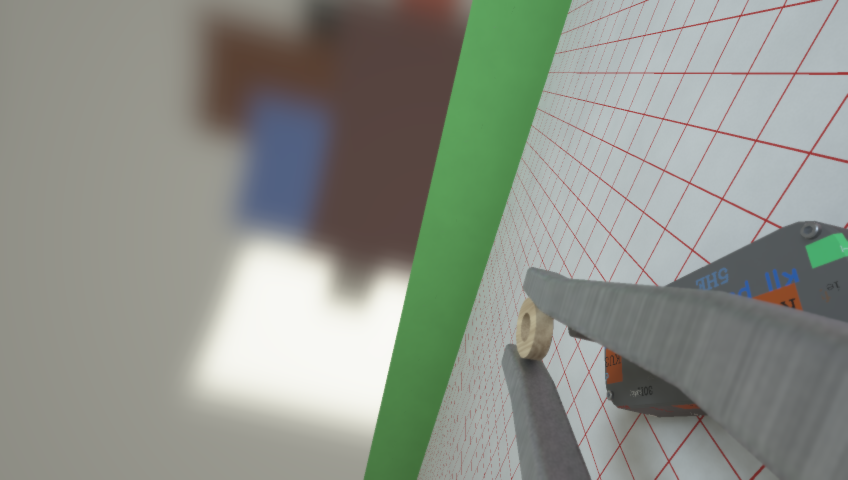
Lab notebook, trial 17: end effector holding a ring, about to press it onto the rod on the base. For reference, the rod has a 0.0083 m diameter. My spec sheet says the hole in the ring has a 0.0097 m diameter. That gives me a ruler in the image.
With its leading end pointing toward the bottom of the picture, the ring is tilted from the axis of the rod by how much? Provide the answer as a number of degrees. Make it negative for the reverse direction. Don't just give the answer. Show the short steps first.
Leading end at (541, 329)
10 mm back along its center line: (513, 325)
If it were straight, that would be at (513, 323)
The difference has a component of 1.8 px toward the bottom of the picture
At about 3.0 px/mm, that's 1.8 / 3.0 = 0.6 mm
Its back end leans asin(0.6 / 10) = 3° that way, so its leading end points toward the top of the picture
So: -3
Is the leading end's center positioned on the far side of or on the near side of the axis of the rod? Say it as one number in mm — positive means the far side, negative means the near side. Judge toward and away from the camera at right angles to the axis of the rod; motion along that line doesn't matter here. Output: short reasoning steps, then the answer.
Leading end at (541, 329), rod at (573, 324)
Gap along the axis ≈ 9.9 mm
Pushed straight on, it lands at (569, 336)
Its miss has a component of 1.9 px to the far side
Scale that way ≈ 1.29 px/mm
Offset = 1.9 / 1.29 = 1.5 mm
So: 1.5
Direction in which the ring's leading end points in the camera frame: [0.98, 0.17, 0.04]
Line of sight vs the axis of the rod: 66 deg
